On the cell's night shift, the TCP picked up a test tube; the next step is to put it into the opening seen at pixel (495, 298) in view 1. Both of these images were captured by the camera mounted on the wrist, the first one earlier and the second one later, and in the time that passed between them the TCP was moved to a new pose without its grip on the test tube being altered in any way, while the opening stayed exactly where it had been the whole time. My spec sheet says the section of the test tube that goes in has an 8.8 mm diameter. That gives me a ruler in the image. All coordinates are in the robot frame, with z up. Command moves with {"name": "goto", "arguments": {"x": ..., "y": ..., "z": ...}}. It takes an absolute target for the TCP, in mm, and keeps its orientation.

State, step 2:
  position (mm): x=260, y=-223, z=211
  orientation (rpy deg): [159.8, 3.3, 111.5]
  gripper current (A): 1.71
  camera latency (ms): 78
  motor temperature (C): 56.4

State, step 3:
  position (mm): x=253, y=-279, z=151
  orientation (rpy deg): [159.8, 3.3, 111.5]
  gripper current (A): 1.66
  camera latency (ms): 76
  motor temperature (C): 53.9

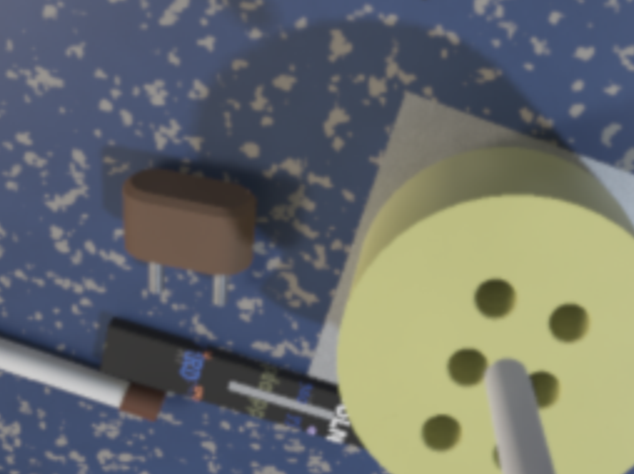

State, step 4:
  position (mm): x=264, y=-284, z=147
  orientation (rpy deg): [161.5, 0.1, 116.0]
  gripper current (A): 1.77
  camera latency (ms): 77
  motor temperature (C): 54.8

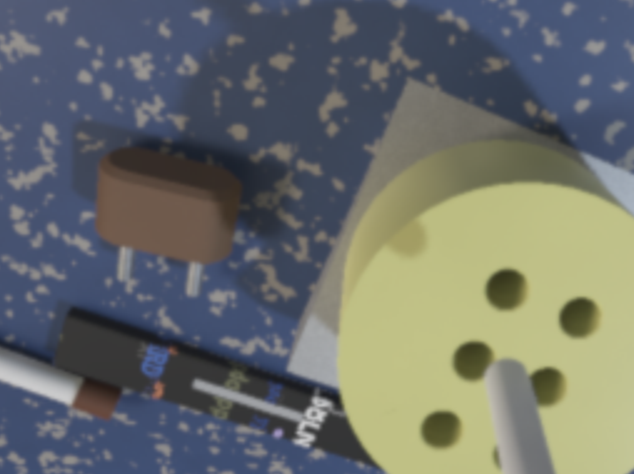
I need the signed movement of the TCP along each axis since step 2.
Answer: x=4, y=-61, z=-64
